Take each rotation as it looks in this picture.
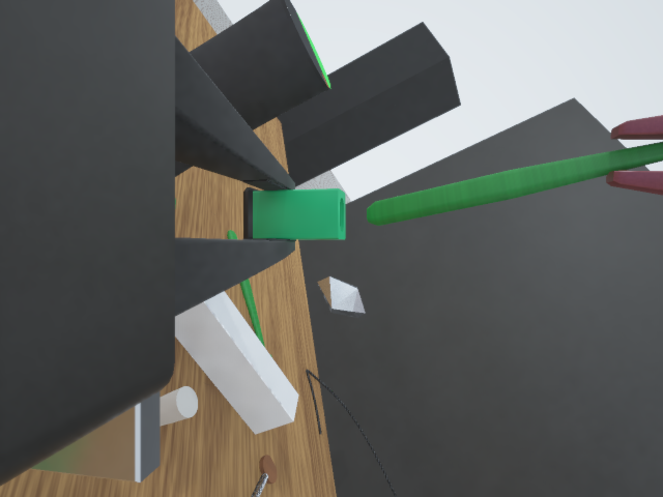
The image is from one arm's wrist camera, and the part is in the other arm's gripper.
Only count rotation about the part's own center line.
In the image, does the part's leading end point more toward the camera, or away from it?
away
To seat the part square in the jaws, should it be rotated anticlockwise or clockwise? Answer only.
anticlockwise
